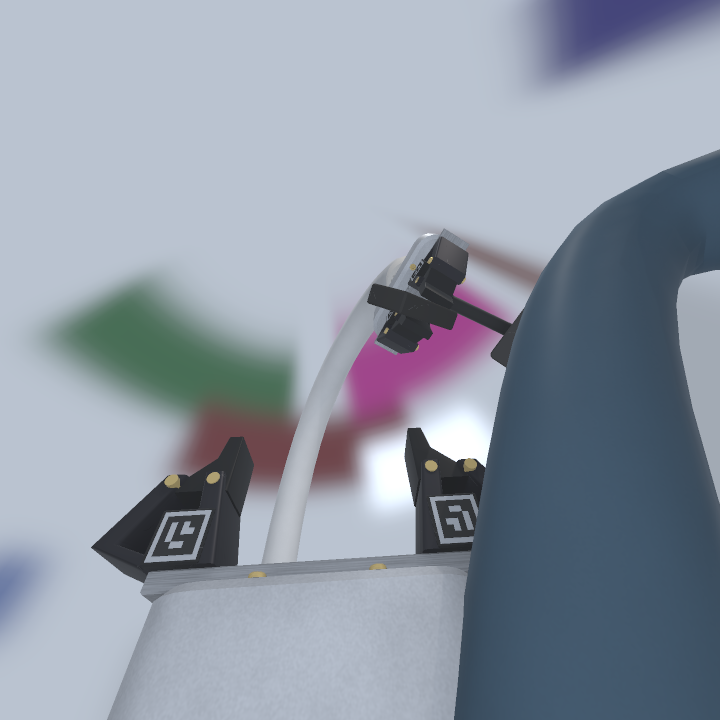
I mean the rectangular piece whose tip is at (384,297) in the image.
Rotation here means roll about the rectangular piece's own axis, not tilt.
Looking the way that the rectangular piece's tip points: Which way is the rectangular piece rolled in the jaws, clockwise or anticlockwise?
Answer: clockwise
